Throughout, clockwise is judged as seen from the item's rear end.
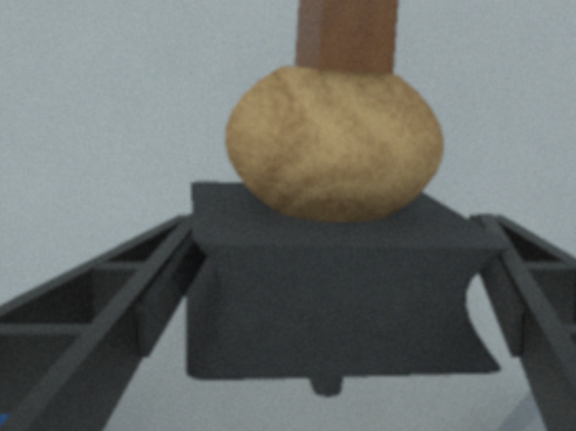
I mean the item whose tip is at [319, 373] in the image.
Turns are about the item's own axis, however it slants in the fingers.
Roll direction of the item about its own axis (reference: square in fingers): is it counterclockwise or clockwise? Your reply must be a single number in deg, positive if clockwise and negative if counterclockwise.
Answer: -13

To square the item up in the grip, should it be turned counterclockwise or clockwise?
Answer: Clockwise
